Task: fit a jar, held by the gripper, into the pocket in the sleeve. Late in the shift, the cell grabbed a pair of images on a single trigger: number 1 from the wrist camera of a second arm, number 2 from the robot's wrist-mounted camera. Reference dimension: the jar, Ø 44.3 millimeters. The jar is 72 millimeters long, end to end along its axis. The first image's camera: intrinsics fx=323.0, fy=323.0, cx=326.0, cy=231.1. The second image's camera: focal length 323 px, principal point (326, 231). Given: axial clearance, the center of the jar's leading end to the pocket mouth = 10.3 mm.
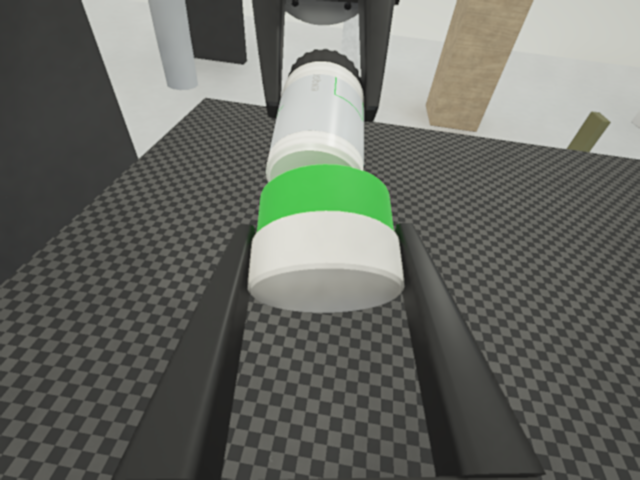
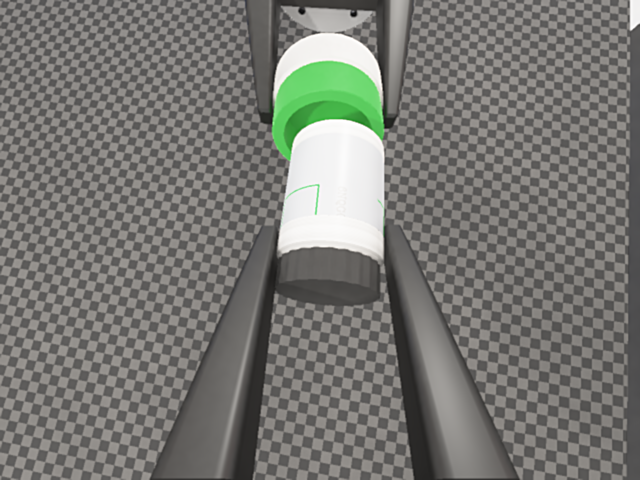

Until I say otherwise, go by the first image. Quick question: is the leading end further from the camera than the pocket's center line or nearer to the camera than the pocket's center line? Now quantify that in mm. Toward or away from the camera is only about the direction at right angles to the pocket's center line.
2.2 mm nearer

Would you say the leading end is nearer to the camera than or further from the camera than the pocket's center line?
Nearer

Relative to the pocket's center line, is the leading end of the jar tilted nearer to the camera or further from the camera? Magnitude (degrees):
4.0 degrees nearer

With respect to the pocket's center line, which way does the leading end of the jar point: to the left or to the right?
Left

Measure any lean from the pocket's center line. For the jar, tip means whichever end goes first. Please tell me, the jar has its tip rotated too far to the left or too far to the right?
Too far to the left.

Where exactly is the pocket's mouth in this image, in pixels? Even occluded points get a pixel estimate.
(325, 204)

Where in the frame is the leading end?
(314, 182)

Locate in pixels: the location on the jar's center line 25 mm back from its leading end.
(318, 143)

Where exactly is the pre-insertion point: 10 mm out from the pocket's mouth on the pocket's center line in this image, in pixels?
(324, 186)

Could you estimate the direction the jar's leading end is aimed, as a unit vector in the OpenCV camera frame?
[-0.06, 0.85, -0.52]

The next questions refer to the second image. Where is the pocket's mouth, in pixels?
(328, 137)

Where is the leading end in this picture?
(338, 149)

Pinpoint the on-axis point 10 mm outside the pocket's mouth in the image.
(328, 152)

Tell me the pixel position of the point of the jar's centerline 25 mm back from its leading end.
(334, 193)

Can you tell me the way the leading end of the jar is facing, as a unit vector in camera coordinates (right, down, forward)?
[0.08, -0.90, 0.42]

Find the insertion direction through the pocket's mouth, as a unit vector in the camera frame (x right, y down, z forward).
[0.00, -0.88, 0.48]

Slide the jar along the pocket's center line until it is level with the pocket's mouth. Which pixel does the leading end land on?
(337, 134)

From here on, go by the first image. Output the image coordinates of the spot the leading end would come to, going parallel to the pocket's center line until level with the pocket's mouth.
(314, 202)
